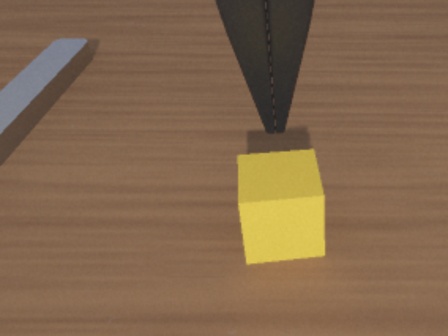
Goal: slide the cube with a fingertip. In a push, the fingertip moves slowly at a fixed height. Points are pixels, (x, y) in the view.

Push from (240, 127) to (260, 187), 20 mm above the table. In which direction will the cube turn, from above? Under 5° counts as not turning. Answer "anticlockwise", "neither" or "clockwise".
anticlockwise
